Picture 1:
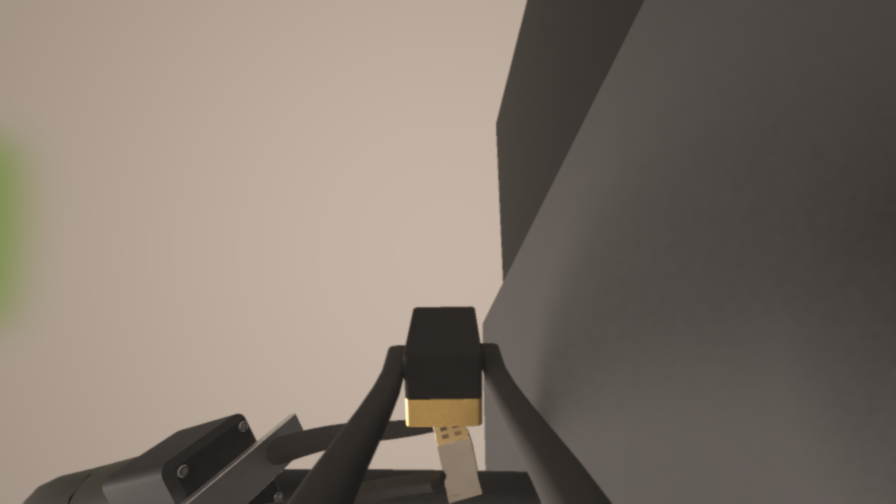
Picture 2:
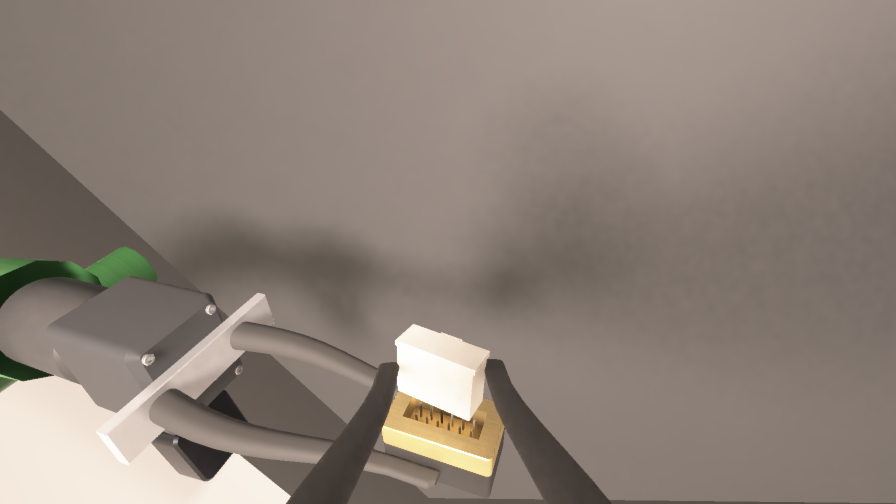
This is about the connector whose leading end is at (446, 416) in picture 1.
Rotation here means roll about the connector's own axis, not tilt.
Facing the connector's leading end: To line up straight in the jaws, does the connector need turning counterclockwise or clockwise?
Clockwise

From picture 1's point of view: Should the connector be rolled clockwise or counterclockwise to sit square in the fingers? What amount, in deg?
Clockwise, 30°

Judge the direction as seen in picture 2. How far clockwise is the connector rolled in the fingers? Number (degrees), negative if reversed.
30

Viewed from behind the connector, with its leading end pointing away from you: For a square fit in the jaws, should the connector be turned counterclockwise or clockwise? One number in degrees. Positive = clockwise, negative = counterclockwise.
-30

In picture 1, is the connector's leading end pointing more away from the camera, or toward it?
Toward
